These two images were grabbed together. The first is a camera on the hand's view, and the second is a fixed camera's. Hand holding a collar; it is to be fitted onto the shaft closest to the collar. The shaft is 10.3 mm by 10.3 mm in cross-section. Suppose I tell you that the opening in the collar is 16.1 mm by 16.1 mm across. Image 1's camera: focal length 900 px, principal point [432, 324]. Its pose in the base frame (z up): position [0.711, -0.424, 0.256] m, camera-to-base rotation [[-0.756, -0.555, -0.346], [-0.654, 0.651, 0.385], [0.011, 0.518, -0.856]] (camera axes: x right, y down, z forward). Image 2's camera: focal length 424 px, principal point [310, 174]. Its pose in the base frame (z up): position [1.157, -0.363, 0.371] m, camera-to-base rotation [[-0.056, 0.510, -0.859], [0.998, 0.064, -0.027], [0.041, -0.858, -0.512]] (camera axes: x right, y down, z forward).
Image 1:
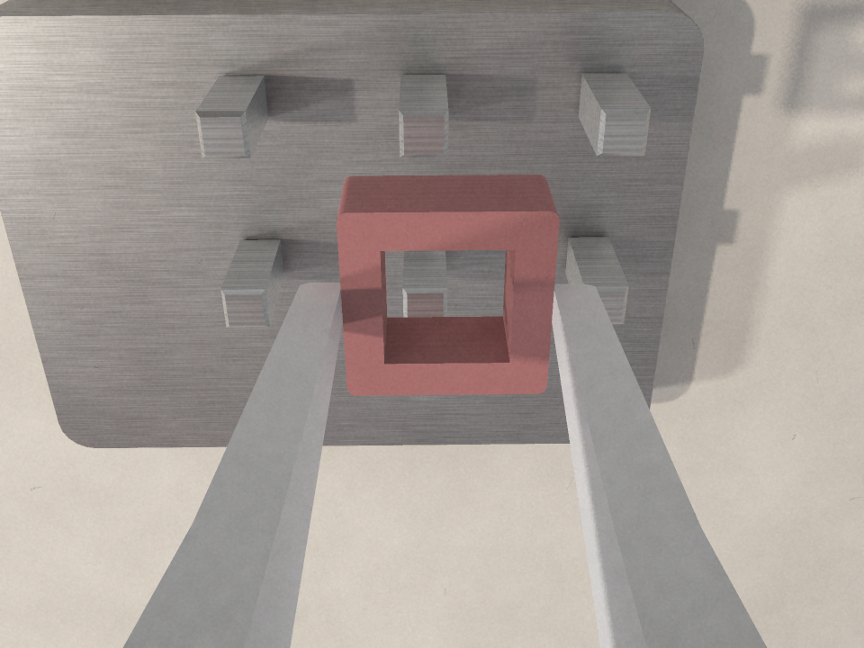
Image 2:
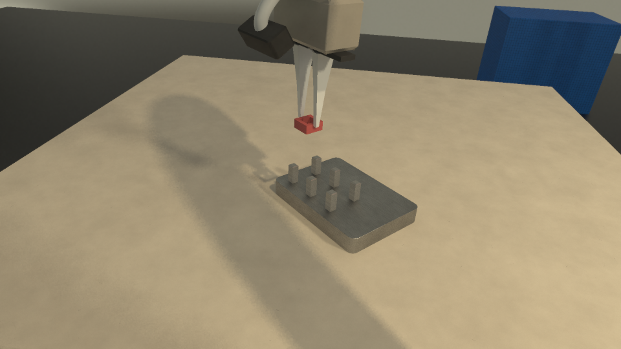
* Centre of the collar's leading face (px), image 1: [445, 265]
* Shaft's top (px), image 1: [423, 135]
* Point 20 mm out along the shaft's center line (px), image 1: [424, 171]
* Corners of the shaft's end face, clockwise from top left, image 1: [403, 115], [444, 115], [443, 154], [404, 154]
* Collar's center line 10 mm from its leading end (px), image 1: [447, 302]
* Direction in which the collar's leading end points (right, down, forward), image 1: [-0.01, -0.52, 0.86]
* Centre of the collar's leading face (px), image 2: [308, 128]
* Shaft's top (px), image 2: [311, 177]
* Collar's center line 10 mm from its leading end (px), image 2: [308, 121]
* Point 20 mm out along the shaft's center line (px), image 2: [312, 164]
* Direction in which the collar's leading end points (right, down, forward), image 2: [-0.04, 0.86, 0.51]
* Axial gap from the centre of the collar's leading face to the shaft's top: 73 mm
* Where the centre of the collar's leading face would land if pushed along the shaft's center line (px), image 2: [306, 178]
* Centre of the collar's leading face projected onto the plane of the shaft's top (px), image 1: [436, 99]
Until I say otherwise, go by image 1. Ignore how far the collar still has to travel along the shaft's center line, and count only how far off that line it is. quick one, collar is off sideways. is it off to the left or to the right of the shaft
to the right
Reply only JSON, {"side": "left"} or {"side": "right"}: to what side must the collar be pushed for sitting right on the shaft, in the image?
{"side": "left"}
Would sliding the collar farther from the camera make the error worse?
No
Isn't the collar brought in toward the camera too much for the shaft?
Yes
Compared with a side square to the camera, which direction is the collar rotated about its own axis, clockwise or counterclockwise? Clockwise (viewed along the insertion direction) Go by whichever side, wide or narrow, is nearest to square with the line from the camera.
Clockwise
